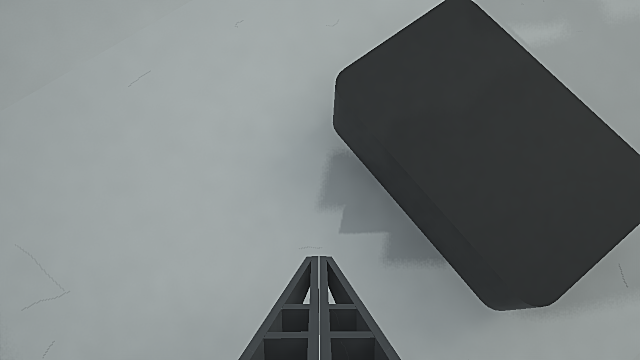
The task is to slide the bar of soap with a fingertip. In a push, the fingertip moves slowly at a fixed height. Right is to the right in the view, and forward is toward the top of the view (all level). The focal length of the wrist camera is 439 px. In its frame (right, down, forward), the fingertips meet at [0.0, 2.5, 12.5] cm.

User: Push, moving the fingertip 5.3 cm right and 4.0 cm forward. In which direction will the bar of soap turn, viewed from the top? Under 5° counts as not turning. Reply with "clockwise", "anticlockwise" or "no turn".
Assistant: no turn

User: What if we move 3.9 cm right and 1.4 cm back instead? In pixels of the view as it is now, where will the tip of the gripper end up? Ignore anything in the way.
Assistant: [459, 316]
